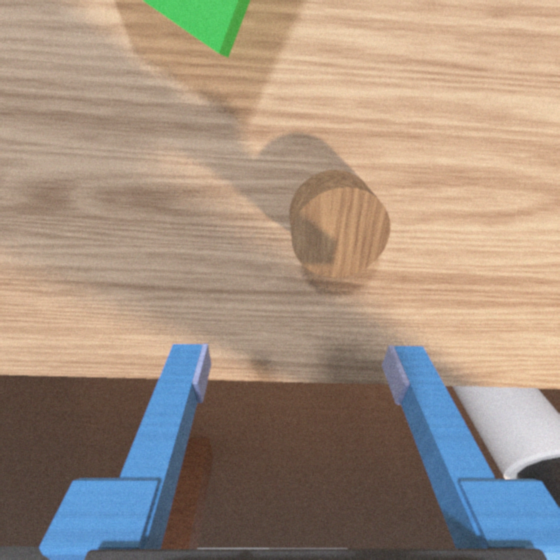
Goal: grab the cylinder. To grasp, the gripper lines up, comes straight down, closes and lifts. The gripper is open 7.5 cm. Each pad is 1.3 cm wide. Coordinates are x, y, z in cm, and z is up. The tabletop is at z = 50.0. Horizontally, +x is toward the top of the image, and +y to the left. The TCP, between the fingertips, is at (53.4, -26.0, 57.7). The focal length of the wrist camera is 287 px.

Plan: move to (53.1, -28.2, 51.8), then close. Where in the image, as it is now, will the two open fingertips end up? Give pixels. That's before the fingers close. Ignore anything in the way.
(265, 279) and (389, 281)

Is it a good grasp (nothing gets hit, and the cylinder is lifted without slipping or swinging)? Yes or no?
No

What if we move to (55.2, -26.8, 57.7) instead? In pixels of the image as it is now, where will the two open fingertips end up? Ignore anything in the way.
(223, 322) and (413, 323)

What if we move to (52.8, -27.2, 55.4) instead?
(244, 327) and (392, 328)
